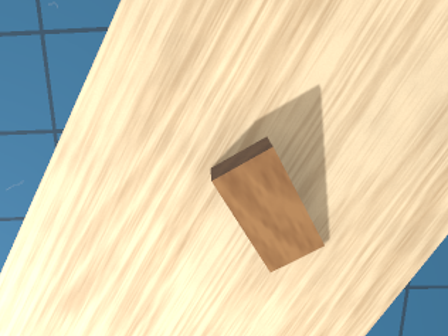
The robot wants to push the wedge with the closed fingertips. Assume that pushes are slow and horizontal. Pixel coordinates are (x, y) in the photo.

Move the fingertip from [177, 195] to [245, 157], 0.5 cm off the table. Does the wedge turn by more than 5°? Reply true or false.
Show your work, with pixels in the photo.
In the photo, it goes mostly right.
The center of mass is at [262, 198].
The push's line passes above the center of mass.
Pushing right, above the center of mass, turns it clockwise.
Answer: true
